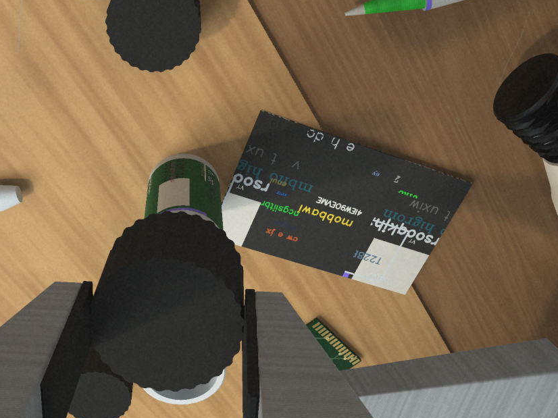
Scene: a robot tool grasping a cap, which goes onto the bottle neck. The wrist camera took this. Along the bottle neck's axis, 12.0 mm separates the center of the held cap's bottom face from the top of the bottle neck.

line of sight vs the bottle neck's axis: 42.0°
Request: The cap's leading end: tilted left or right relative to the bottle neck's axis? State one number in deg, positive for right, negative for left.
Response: 3.6
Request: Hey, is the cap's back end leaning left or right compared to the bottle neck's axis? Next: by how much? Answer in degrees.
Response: left, 3.6°
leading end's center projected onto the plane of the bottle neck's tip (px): (176, 243)
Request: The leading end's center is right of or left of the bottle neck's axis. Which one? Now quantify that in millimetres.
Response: left, 2 mm
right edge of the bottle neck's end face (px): (224, 373)
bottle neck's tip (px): (181, 373)
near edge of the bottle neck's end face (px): (182, 339)
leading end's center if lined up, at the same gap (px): (180, 407)
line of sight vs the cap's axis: 27.7°
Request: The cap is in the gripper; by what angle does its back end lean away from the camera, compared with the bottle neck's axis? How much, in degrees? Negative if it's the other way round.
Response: -6.9
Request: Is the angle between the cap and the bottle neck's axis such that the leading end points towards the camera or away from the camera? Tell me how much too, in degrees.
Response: away, 6.9°
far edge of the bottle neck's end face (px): (180, 404)
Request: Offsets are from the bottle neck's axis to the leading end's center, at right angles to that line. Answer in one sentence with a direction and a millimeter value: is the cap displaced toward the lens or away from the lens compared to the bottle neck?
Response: It is displaced 38 mm toward the lens.
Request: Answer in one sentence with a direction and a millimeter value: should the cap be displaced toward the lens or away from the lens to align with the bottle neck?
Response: It should be displaced 38 mm away from the lens.
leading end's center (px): (175, 273)
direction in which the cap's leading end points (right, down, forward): [0.00, -0.42, 0.91]
